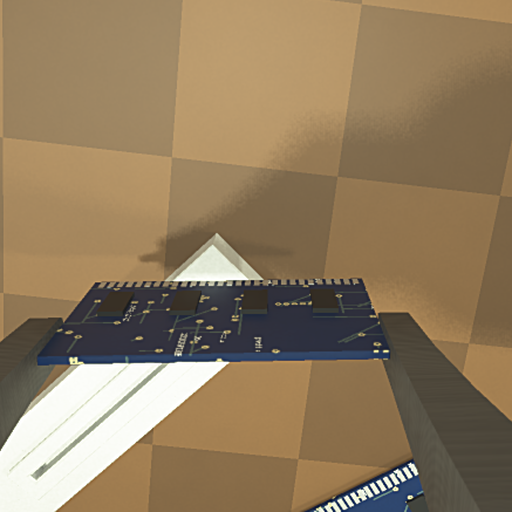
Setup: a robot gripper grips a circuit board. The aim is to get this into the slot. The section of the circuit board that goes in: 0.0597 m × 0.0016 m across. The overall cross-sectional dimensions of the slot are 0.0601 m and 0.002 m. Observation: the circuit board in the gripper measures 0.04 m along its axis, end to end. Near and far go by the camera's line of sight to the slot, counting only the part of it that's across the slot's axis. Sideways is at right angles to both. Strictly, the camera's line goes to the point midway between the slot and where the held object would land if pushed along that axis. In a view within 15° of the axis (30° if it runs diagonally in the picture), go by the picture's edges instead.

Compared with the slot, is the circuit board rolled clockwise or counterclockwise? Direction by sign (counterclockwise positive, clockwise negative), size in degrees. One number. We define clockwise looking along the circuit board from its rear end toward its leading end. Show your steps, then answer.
Across its leading end, its midline runs from (100, 285) to (357, 281)
Matched to the slot, that would run from (139, 365) to (324, 197)
So it's rolled about 43° clockwise
So: -43
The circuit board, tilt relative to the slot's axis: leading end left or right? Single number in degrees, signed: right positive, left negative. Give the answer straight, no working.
0
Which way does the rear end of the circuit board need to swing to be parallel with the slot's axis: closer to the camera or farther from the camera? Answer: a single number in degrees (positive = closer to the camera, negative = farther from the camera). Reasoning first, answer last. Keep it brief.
Leading end at (229, 283)
30 mm back along its center line: (219, 334)
If it were straight, that would be at (214, 343)
The difference has a component of 9.9 px closer to the camera
At about 4.94 px/mm, that's 9.9 / 4.94 = 2.0 mm
Its rear end leans asin(2.0 / 30) = 4° that way, so its leading end points farther from the camera
So: -4
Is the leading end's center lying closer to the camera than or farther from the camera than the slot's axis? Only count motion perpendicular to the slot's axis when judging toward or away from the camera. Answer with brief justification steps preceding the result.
Leading end at (229, 283), slot at (113, 408)
Gap along the axis ≈ 4.2 mm
Pushed straight in, it lands at (231, 276)
Its miss has a component of 163.8 px closer to the camera
Scale that way ≈ 3.78 px/mm
Offset = 163.8 / 3.78 = 43.3 mm
So: Closer
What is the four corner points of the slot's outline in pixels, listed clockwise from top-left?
(30, 475), (194, 331), (200, 337), (36, 480)
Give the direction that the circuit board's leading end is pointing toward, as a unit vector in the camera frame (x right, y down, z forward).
[-0.04, -0.24, 0.97]
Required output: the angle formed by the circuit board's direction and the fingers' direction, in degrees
0 degrees
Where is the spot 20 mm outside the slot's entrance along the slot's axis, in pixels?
(90, 458)
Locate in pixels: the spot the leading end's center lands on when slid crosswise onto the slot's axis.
(108, 418)
